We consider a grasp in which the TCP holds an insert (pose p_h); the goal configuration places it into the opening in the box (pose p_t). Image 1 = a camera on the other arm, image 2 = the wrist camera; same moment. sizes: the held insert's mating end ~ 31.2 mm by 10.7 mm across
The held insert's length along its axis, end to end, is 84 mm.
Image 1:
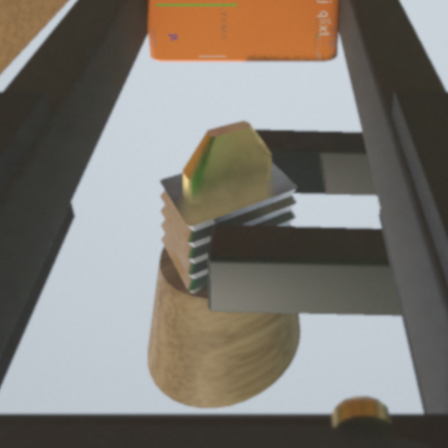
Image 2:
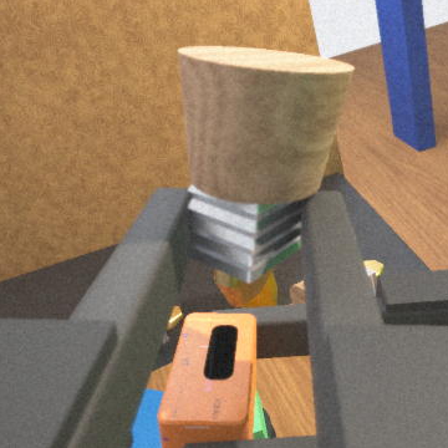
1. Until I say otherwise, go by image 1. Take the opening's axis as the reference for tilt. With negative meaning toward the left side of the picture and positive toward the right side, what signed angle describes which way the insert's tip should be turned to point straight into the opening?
-2°
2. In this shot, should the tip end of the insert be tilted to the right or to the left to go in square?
It should be tilted to the left.
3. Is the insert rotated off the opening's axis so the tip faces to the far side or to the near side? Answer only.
Far side
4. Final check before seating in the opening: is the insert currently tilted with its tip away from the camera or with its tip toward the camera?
It is tilted with its tip 5° away from the camera.
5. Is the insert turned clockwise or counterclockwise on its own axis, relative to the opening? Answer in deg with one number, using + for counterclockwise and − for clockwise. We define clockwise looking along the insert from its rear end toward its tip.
-31
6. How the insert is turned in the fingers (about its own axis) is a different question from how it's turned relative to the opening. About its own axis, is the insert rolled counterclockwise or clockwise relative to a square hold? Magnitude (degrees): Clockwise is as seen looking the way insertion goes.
31° clockwise
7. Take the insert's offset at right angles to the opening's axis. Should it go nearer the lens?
No
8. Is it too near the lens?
Yes
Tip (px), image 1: (229, 128)
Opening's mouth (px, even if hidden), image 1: (230, 45)
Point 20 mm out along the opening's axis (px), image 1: (231, 98)
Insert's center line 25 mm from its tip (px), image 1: (228, 194)
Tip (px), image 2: (245, 296)
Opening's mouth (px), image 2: (221, 350)
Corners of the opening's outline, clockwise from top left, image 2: (212, 324), (239, 324), (232, 380), (201, 380)
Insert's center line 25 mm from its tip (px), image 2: (251, 236)
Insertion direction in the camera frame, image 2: [-0.02, 0.89, 0.45]
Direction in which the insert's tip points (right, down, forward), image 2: [-0.11, 0.90, 0.41]
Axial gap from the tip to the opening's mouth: 0.0256 m
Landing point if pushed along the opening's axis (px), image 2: (246, 350)
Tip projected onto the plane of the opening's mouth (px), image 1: (226, 58)
